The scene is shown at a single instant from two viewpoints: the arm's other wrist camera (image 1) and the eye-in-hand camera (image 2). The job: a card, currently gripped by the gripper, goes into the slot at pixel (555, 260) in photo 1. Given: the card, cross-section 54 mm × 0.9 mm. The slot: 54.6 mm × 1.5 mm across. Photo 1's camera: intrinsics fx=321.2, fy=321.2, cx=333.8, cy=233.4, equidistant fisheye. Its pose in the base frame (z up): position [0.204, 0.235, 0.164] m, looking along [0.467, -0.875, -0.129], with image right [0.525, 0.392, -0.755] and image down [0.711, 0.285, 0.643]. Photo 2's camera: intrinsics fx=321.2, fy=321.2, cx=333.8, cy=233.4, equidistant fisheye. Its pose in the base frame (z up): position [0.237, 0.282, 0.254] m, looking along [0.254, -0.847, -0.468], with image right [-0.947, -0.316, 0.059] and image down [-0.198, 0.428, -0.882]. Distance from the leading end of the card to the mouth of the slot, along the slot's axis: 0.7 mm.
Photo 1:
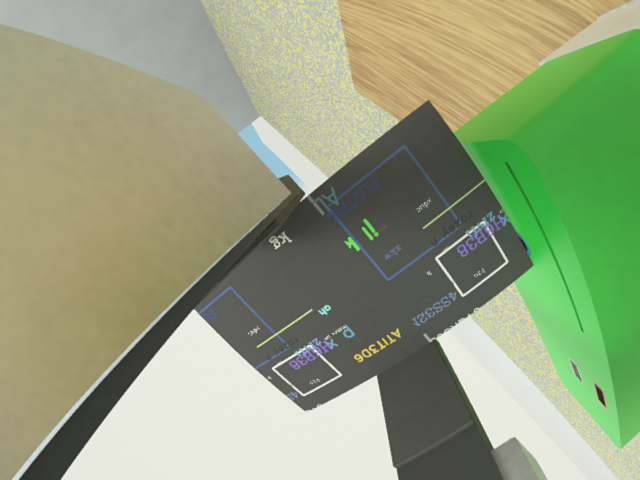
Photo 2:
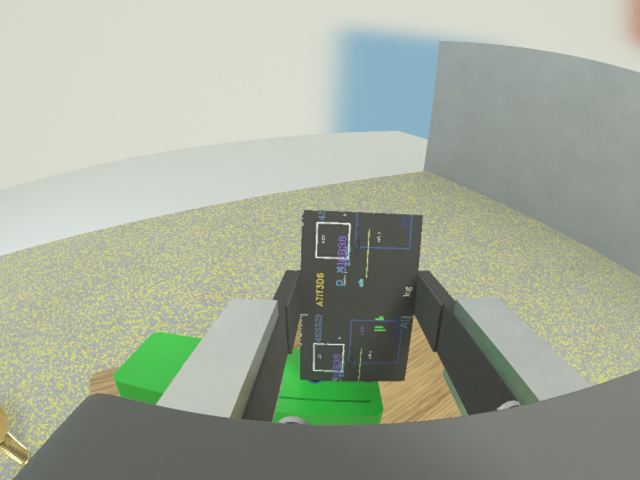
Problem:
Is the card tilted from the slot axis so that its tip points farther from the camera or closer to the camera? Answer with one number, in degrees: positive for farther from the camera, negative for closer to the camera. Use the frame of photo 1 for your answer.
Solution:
-4
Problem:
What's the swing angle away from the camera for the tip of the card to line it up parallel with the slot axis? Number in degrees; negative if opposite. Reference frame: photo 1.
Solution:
4
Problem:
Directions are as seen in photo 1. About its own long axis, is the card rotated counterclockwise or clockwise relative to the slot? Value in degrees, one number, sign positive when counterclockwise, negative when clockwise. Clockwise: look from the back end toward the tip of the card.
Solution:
-1
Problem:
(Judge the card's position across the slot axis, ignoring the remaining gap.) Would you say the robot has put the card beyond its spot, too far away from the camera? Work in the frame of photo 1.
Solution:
Yes
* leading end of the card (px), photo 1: (490, 188)
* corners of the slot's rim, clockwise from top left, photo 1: (506, 165), (509, 165), (583, 331), (580, 328)
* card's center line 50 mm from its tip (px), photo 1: (337, 303)
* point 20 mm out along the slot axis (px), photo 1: (493, 314)
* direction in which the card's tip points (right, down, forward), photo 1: [0.77, -0.60, -0.22]
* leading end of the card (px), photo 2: (352, 381)
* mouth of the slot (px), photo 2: (313, 399)
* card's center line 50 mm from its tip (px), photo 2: (359, 290)
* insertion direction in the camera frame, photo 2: [-0.06, 0.98, 0.21]
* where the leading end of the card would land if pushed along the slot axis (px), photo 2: (352, 382)
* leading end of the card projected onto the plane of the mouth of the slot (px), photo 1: (492, 186)
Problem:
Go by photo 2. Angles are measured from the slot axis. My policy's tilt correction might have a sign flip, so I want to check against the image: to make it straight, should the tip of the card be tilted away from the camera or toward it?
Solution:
The tip should be tilted away from the camera.
